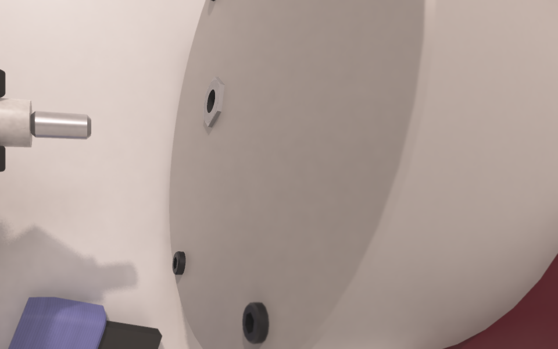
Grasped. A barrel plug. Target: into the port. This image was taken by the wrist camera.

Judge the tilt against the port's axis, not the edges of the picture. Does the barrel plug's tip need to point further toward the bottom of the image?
Yes
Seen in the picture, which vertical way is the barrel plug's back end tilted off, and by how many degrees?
Down, 7°
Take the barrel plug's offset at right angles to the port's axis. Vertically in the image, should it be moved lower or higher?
Higher
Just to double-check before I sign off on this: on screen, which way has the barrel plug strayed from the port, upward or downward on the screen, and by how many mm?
Downward, 11.3 mm
